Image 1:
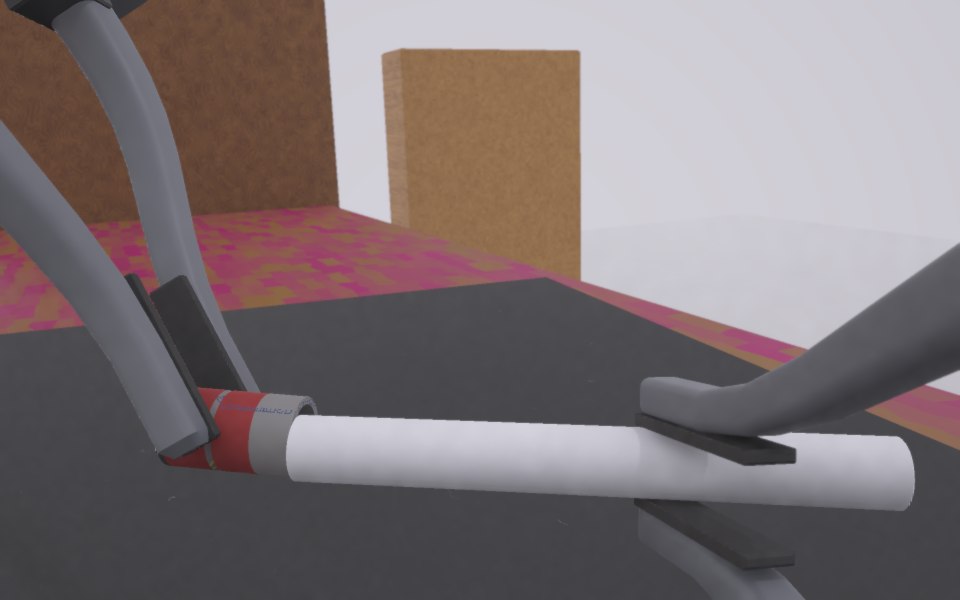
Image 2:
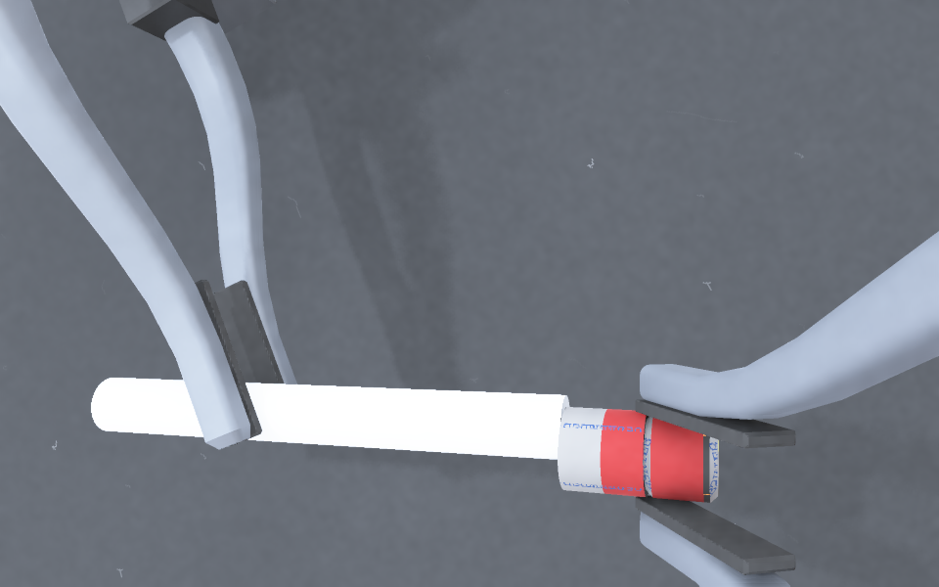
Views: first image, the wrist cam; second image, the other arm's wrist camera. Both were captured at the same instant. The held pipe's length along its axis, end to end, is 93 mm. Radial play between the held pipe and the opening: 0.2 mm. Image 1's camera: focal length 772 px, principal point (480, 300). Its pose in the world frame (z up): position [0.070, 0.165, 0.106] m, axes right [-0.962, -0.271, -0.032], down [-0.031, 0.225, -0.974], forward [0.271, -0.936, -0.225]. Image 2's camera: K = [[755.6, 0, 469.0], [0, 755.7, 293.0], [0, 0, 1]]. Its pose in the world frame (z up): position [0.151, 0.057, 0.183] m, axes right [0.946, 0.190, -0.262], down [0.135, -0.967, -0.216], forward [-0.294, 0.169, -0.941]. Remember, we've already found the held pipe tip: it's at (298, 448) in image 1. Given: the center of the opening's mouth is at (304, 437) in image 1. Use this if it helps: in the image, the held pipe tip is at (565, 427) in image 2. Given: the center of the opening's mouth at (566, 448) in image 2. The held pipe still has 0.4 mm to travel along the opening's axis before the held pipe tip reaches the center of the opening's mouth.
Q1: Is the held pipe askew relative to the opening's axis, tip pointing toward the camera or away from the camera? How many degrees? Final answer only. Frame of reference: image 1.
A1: away, 1°
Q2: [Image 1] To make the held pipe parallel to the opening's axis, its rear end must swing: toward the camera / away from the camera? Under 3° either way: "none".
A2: none
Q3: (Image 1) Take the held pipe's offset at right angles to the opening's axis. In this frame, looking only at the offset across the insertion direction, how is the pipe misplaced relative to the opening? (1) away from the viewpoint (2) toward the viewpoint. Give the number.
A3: 2
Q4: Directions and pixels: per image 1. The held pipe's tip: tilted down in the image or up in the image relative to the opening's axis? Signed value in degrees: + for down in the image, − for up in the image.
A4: 3
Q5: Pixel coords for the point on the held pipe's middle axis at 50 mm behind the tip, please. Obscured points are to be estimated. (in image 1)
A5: (607, 461)
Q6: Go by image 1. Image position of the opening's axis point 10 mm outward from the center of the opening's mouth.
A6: (361, 442)
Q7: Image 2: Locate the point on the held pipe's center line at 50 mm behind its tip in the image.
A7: (298, 413)
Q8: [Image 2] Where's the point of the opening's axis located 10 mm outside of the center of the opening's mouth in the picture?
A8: (508, 444)
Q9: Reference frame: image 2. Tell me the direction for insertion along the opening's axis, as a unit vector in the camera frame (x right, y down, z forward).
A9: [0.94, 0.00, -0.33]
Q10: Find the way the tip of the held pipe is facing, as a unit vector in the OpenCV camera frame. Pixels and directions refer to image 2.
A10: [0.96, 0.00, -0.28]
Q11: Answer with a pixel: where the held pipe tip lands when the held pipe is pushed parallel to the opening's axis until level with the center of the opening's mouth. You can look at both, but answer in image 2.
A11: (567, 427)
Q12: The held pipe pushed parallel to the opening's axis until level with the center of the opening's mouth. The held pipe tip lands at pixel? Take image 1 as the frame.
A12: (296, 447)
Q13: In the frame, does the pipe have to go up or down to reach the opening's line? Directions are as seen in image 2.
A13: It has to go down in the frame.
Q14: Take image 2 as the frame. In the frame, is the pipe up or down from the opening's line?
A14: It's up from the line in the frame.
